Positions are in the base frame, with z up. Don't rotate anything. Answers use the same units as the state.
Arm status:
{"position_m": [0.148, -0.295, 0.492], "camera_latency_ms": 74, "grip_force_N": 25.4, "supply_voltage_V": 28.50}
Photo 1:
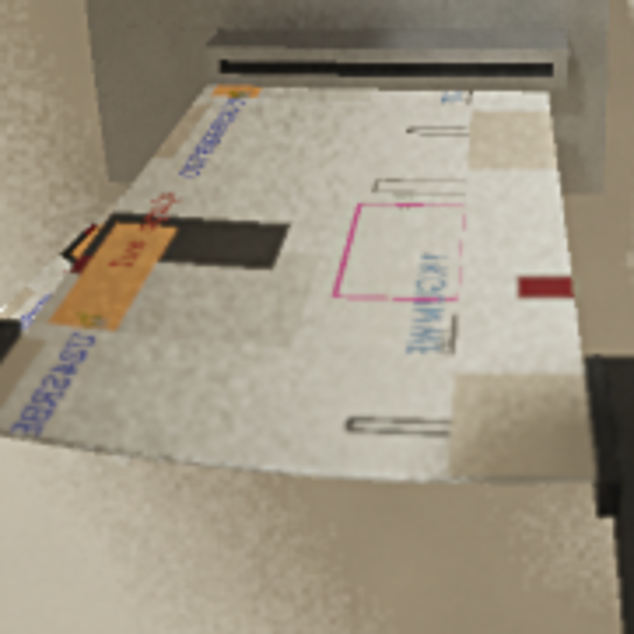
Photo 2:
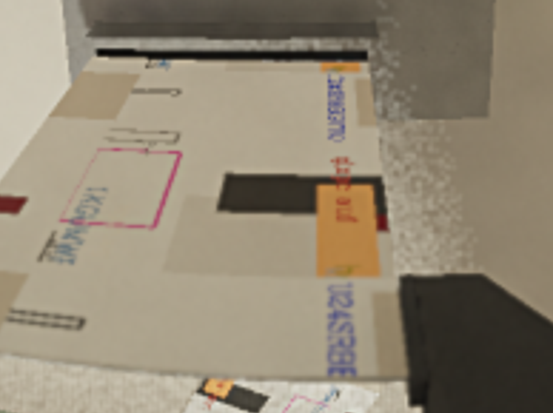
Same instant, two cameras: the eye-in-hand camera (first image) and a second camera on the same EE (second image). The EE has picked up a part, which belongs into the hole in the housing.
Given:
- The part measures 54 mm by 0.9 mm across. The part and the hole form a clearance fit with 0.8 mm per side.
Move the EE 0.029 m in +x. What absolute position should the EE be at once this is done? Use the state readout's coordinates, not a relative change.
[0.177, -0.295, 0.492]
